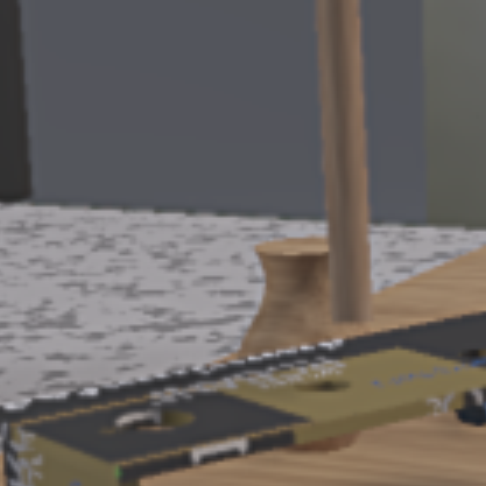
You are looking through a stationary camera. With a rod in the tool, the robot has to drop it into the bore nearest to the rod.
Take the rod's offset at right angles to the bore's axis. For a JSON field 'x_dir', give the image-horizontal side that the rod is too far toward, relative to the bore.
right
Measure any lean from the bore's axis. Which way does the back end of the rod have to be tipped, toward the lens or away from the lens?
Toward the lens
